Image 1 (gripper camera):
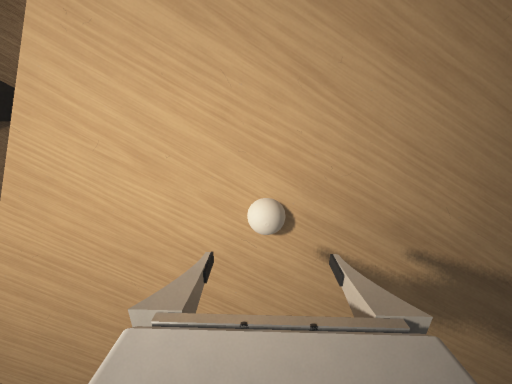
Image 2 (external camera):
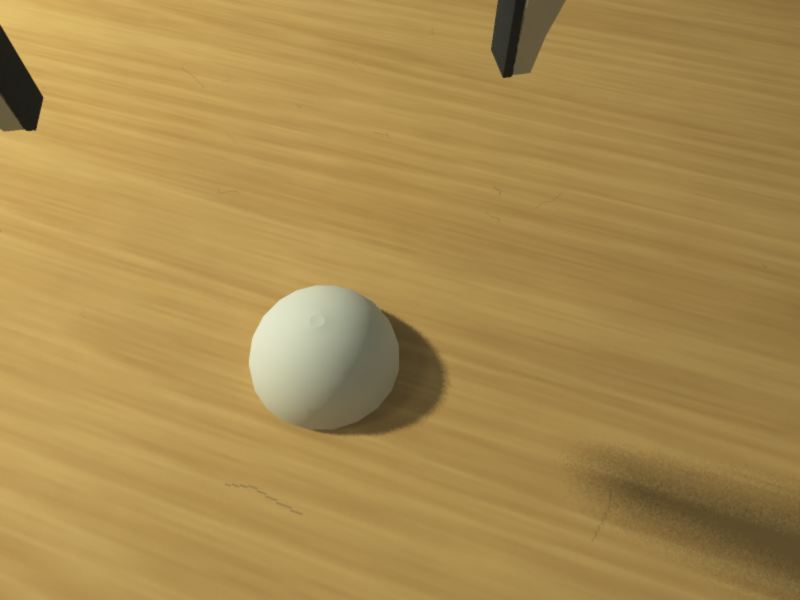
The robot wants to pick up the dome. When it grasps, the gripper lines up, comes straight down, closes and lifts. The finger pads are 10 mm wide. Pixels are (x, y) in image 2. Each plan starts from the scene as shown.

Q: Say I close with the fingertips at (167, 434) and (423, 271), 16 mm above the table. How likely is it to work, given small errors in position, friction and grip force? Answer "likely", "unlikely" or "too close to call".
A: unlikely

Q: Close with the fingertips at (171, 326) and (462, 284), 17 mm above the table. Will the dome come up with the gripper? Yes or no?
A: No
